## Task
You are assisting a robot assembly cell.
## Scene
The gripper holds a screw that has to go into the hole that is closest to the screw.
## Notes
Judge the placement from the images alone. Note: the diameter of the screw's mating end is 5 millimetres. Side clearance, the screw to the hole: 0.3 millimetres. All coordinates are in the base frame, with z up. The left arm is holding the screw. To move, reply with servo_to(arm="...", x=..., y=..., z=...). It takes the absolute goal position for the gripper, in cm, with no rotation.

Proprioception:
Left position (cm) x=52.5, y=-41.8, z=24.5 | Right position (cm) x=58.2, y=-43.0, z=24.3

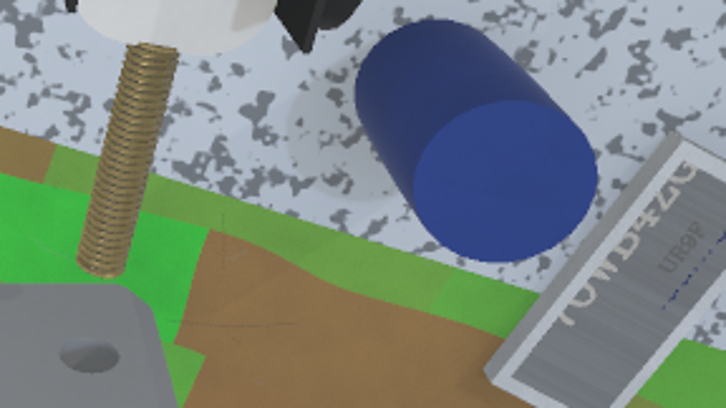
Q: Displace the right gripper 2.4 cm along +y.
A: servo_to(arm="right", x=58.2, y=-40.6, z=24.3)
